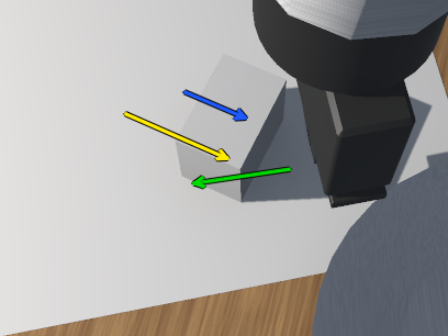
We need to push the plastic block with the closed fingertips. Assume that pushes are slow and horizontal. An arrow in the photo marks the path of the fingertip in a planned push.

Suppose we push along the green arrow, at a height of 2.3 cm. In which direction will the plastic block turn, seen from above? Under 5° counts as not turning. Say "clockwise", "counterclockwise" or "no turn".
clockwise
